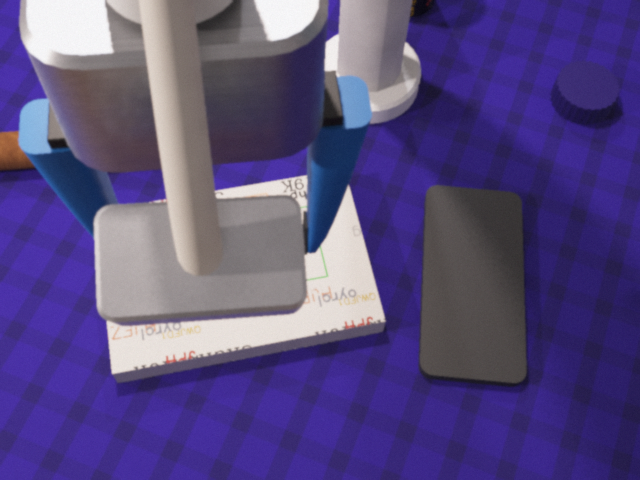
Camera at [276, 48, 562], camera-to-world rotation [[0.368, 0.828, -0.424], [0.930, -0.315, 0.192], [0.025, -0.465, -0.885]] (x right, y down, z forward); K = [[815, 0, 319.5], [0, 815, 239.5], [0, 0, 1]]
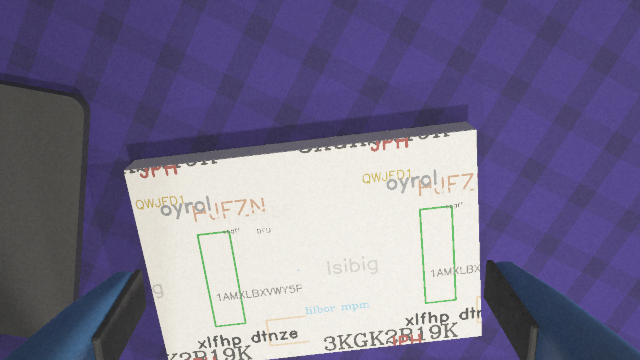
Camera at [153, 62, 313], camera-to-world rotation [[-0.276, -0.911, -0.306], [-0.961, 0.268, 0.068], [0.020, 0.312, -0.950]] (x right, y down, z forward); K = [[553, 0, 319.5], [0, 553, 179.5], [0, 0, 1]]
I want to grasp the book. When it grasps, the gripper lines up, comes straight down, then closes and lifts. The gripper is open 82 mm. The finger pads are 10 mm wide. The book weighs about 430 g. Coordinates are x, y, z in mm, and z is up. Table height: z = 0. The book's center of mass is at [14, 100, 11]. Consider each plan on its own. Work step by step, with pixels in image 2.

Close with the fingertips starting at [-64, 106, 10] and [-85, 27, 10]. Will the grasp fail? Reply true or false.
Open fingertips: [337, 358] and [464, 354]
Their height above the table: 10 mm
Way in: clear.
Between the pads: nothing. They close 8 mm to the side of it.
Answer: true

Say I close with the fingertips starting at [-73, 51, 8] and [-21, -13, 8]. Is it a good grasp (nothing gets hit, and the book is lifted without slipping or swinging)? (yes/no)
Open fingertips: [423, 346] and [506, 251]
Their height above the table: 8 mm
Way in: clear.
The fingers overlap it by 13 mm from their tips.
They meet a corner or a slope.
That's too steep for friction to hold.
Answer: no
